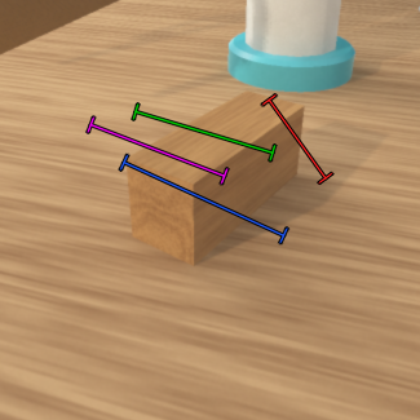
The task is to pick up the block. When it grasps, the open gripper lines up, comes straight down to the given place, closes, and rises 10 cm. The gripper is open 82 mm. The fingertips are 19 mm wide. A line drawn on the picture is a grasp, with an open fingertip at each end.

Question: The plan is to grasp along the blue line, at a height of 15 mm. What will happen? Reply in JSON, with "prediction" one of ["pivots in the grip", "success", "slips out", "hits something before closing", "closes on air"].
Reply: {"prediction": "success"}
